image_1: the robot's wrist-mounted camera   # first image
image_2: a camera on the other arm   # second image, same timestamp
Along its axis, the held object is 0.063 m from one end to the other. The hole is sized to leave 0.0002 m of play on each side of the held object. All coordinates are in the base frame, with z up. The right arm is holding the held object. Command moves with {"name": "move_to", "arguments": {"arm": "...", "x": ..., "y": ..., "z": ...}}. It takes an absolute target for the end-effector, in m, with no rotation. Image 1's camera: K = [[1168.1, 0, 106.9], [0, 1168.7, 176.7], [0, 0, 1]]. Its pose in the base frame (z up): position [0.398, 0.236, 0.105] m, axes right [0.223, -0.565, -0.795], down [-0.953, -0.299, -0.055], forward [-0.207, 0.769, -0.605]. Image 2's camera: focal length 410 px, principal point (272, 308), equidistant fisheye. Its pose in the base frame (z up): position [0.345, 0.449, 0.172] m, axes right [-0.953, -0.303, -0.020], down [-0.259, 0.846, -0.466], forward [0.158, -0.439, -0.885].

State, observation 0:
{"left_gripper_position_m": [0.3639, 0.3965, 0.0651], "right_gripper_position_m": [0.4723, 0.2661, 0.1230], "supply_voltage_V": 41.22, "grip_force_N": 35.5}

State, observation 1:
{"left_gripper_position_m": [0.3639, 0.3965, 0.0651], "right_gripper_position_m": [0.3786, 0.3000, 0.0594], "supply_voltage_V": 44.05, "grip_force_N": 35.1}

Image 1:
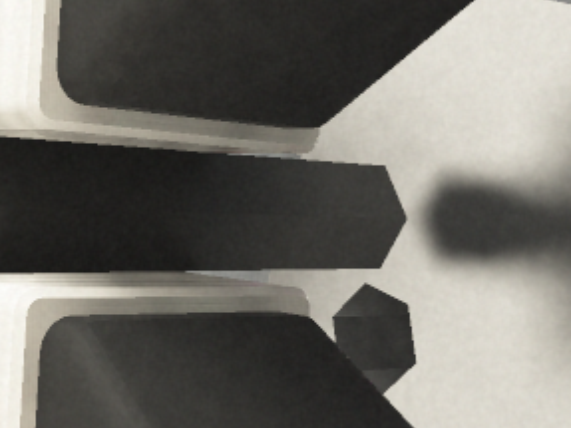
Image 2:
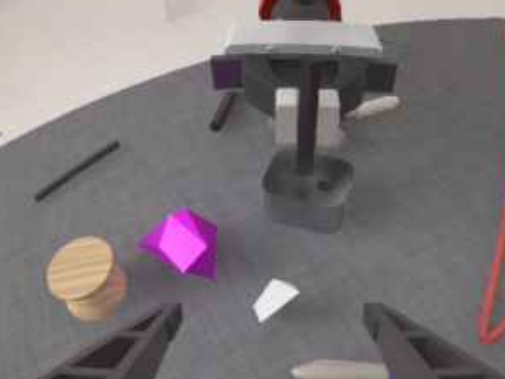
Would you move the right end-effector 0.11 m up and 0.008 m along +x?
{"name": "move_to", "arguments": {"arm": "right", "x": 0.3866, "y": 0.3000, "z": 0.1694}}

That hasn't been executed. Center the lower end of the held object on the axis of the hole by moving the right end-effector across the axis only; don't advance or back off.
{"name": "move_to", "arguments": {"arm": "right", "x": 0.3671, "y": 0.3004, "z": 0.0594}}
